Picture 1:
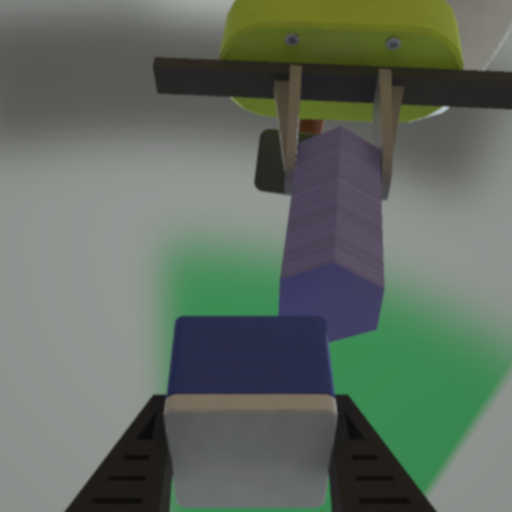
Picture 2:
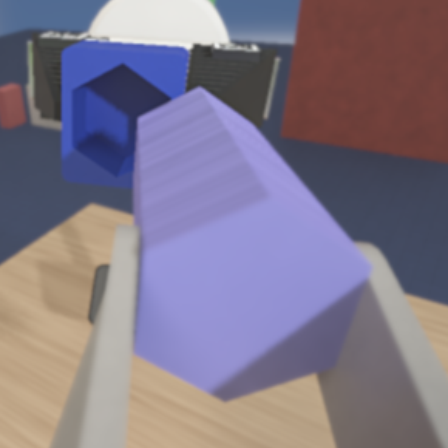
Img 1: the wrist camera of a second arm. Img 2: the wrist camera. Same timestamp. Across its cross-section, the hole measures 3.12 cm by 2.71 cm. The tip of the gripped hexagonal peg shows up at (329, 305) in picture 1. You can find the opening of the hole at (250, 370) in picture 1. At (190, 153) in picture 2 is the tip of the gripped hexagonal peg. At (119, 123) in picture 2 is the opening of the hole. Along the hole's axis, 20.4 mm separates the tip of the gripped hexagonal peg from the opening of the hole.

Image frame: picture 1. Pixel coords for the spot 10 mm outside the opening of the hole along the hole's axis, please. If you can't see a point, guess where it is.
(250, 337)

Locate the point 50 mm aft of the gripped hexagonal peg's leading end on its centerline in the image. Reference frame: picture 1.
(335, 189)

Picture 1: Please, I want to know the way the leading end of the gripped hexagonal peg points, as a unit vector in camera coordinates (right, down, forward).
[-0.13, 0.65, -0.75]

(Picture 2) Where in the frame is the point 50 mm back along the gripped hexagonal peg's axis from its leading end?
(226, 258)

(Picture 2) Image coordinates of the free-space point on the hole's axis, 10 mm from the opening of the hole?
(113, 133)

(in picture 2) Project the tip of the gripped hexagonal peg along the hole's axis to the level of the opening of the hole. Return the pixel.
(192, 130)

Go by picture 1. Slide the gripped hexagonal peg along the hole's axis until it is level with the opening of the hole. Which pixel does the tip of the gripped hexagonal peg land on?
(337, 369)

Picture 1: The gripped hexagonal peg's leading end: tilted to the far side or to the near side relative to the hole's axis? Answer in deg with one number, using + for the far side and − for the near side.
-1

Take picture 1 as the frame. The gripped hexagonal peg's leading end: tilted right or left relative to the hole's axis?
left

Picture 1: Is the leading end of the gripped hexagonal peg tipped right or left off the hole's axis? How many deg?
left, 7°

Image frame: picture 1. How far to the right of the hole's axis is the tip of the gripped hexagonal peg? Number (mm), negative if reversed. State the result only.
20
